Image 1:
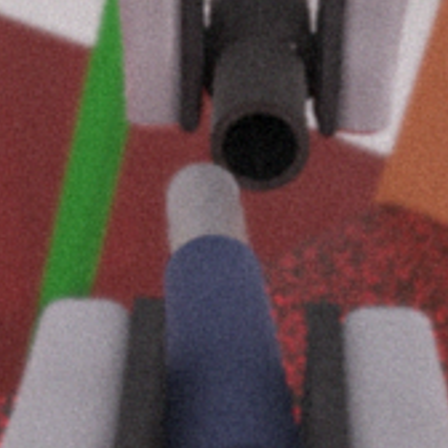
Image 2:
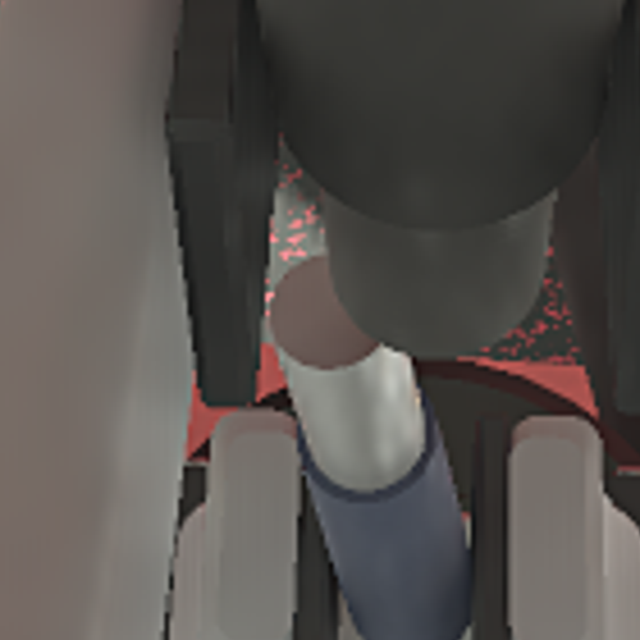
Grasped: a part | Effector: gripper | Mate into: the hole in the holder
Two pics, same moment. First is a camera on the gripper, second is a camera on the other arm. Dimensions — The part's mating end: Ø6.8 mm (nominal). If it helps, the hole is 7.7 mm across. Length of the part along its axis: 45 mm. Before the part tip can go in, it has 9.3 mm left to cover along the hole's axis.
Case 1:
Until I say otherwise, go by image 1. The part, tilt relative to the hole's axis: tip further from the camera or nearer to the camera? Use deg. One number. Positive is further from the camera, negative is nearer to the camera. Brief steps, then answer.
If it were straight, the part would be seen about 29° from end-on
It's seen about 25° from end-on
Its tail end leans 29 - 25 = 4° nearer to the camera, so its tip points further from the camera
Answer: +4
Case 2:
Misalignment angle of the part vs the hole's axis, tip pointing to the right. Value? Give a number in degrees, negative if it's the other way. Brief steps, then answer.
Tip at (203, 195)
30 mm back along its center line: (223, 368)
If it were straight, that would be at (187, 394)
The difference has a component of 35.6 px to the right
At about 13.72 px/mm, that's 35.6 / 13.72 = 2.6 mm
Its tail end leans asin(2.6 / 30) = 5° that way, so its tip points to the left
Answer: -5
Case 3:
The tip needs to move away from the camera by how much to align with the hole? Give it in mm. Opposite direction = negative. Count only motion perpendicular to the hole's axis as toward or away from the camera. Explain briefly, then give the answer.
Image 1: tip at (203, 195), hole at (259, 147)
Image 2: tip at (331, 309), hole at (436, 252)
Let g be the gap along the axis, d the offset away from image 1's camera, and s the offset to the right in image 1
s ≈ -5.4 mm
In image 1 it looks 4.4 mm out along the axis: 0.45 g + 0.89 d + 0.05 s = 4.4
In image 2 it looks 2.9 mm out along the axis: 0.37 g - 0.93 d - 0.01 s = 2.9
Solving: g = 9.2 mm, d = 0.6 mm
Answer: -0.6
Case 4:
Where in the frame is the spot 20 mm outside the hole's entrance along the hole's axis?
(260, 251)
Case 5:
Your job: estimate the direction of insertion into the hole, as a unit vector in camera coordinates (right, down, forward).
[0.02, -0.57, 0.82]
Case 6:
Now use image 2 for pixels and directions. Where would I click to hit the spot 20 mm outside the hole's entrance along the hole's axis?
(435, 389)
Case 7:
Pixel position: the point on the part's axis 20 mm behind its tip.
(373, 455)
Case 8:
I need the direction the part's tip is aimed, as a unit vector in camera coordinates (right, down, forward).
[-0.09, -0.62, -0.78]
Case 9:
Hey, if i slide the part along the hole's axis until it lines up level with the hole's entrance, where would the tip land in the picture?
(323, 240)
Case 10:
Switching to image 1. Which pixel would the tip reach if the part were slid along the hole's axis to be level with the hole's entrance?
(206, 150)
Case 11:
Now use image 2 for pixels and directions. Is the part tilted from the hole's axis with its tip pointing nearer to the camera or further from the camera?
further
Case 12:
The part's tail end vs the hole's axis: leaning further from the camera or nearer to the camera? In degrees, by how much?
5° nearer
